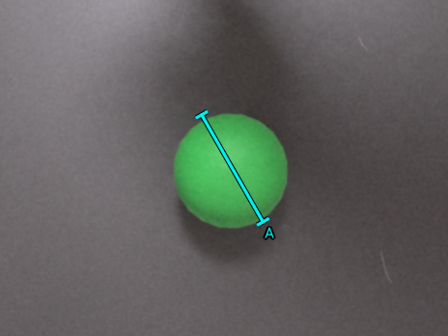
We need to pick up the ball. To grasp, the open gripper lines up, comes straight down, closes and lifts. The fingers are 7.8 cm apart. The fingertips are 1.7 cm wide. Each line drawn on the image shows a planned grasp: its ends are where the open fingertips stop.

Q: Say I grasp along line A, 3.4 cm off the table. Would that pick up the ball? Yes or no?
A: Yes
